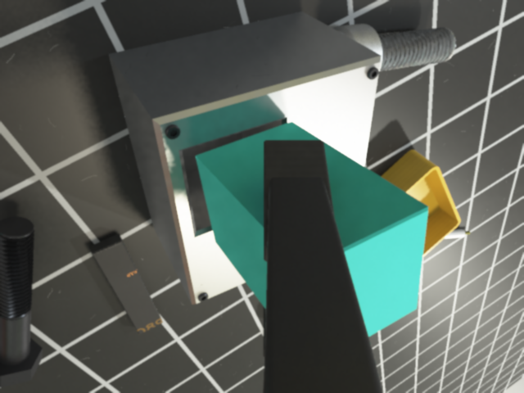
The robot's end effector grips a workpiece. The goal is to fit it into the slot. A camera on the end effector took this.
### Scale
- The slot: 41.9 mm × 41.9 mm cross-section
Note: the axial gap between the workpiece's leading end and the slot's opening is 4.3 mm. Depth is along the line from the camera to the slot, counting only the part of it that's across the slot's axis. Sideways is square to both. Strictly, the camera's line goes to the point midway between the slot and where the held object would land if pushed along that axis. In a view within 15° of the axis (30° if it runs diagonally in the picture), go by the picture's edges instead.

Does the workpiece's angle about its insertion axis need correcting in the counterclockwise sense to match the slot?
No.
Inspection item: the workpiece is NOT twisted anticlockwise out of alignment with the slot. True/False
False
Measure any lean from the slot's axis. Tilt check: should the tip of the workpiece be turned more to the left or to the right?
right
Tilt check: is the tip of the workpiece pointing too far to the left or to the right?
left
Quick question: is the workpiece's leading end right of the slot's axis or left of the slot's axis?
right
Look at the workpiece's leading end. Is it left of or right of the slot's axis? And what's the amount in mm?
right, 3.3 mm
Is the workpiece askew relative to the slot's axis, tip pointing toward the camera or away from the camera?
away
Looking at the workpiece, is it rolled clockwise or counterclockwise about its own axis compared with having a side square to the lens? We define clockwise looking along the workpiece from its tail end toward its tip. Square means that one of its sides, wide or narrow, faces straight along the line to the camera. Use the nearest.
clockwise
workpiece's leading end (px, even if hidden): (251, 182)
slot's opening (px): (239, 179)
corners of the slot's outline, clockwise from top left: (183, 152), (283, 121), (283, 201), (197, 233)
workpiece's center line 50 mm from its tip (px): (323, 249)
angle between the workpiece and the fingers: 32°
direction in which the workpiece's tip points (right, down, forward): [-0.48, -0.45, 0.75]
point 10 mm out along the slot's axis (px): (250, 193)
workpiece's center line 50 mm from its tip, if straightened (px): (320, 265)
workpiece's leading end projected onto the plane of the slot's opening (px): (247, 176)
